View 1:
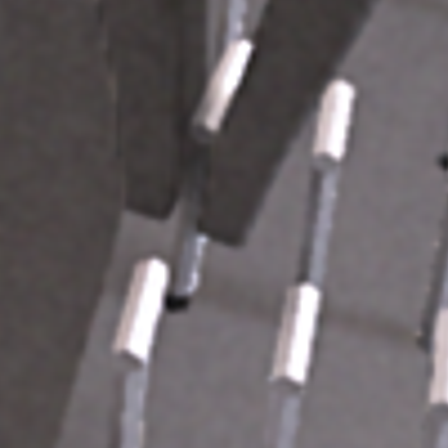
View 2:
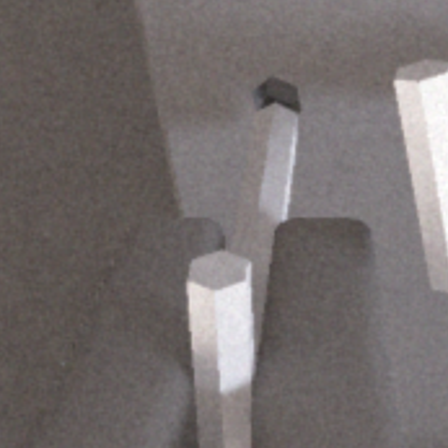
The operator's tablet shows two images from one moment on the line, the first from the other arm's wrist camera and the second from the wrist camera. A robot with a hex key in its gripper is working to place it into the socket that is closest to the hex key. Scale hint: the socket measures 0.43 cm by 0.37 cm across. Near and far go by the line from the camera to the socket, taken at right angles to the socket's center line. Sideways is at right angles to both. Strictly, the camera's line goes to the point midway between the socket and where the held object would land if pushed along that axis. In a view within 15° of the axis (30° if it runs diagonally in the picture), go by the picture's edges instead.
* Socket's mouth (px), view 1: (175, 302)
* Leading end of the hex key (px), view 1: (180, 285)
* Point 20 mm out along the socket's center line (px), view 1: (185, 187)
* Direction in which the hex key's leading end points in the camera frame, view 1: [-0.17, 0.64, 0.75]
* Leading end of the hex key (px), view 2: (276, 121)
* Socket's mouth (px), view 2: (276, 101)
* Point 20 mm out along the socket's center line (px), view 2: (221, 212)
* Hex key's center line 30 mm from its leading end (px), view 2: (234, 391)
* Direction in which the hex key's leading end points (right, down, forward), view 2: [0.02, -0.40, 0.91]
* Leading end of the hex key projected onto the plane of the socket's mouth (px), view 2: (284, 104)
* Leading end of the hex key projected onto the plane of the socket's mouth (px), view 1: (178, 304)
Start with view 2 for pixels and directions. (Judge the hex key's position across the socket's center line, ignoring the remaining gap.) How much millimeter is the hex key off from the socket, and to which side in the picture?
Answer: 0.7 mm to the right
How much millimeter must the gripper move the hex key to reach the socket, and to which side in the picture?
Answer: 0.7 mm to the left
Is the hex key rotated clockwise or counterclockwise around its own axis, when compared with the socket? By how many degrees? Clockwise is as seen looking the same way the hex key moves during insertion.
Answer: Clockwise, 10°
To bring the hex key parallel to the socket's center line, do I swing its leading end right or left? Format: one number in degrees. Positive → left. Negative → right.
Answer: -9
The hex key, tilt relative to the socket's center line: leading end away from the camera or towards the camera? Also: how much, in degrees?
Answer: Towards, 7°
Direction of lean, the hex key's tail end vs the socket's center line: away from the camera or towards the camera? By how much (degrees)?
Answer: Away, 7°
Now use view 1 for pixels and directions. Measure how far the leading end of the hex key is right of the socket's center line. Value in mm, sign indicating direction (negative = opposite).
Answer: 0.5
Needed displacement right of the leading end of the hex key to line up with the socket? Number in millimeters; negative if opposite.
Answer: -0.5
